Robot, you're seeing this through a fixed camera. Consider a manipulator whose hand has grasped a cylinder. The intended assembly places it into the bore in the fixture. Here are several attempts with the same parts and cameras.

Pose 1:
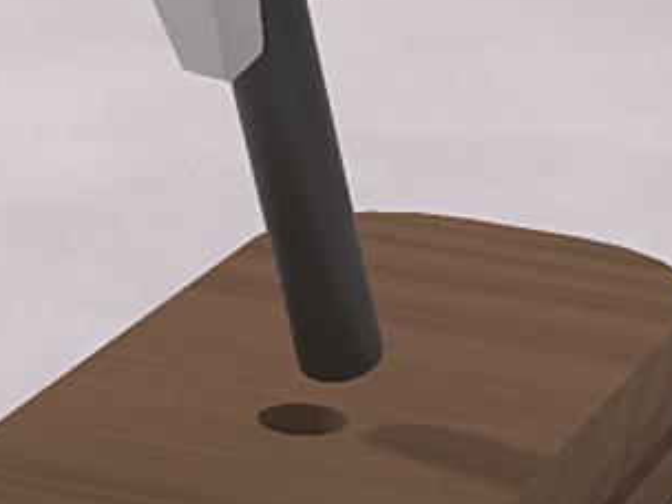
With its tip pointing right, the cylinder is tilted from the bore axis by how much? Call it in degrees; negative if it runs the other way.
13

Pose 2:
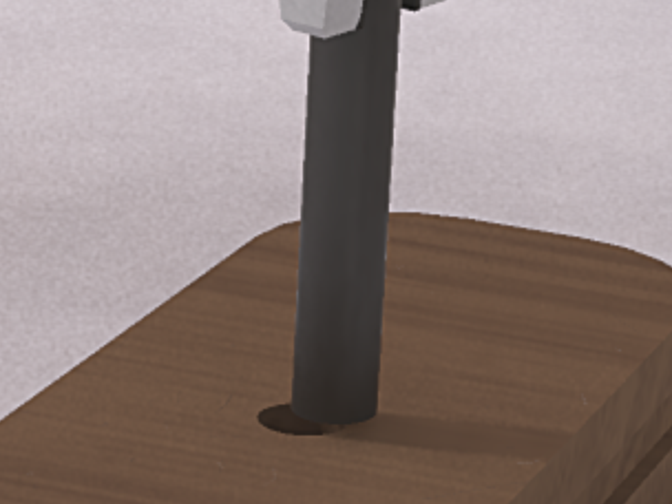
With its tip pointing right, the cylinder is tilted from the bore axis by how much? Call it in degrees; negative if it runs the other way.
0

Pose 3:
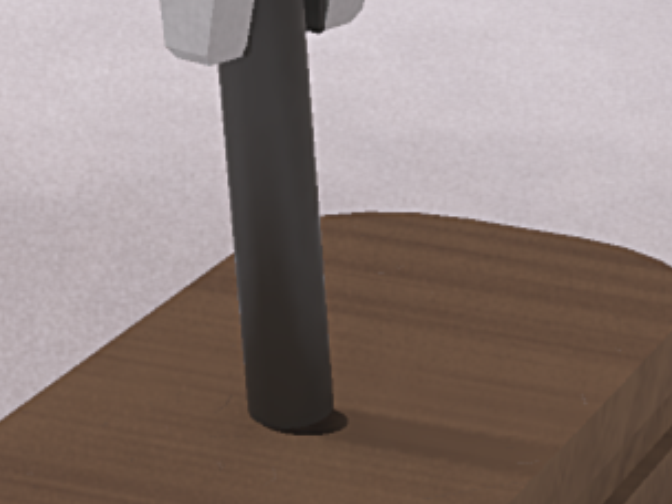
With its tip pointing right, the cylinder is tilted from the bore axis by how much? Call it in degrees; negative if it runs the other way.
6

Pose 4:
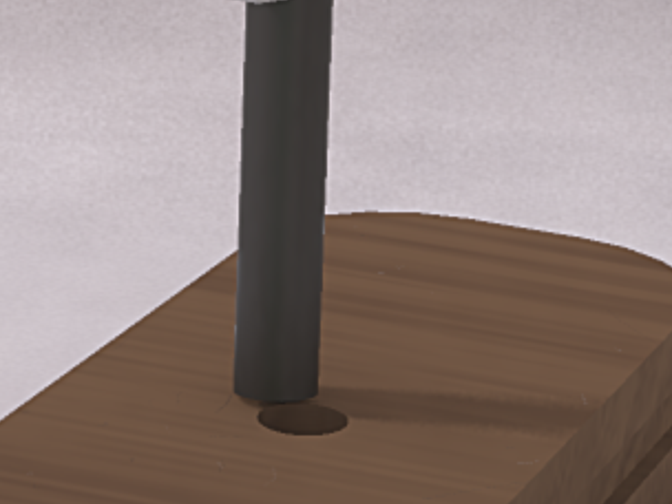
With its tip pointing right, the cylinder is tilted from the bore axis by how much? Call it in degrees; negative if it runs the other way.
1

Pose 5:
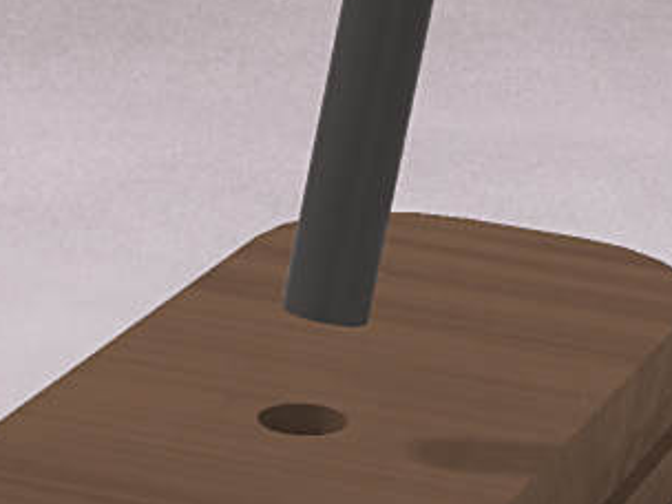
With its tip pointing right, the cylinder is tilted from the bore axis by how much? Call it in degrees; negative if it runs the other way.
-8

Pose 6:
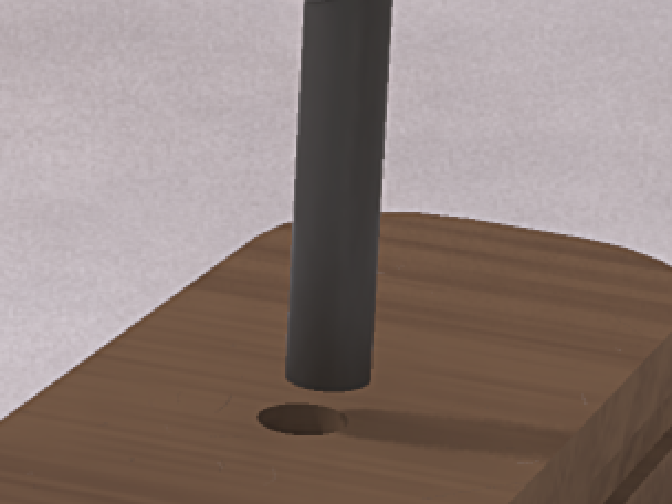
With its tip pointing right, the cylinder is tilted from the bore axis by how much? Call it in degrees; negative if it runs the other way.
0

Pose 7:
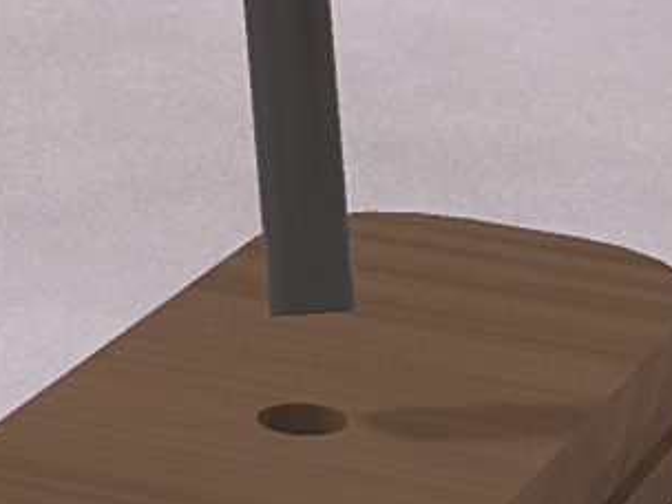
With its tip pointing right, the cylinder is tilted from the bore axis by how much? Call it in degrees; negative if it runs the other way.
8

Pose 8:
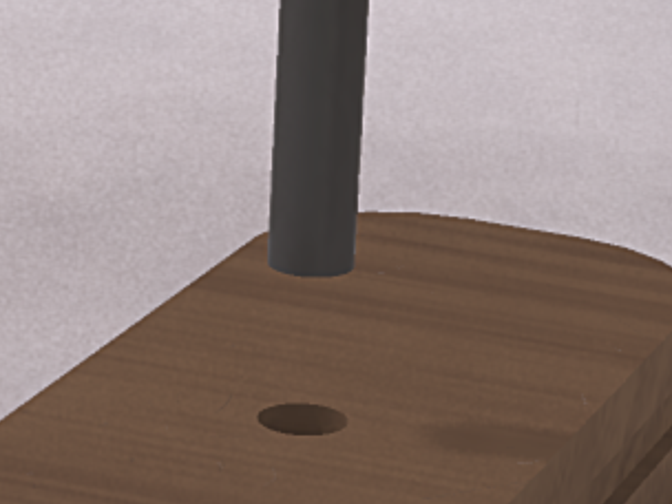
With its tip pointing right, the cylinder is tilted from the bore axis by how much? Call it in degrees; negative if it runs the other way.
0
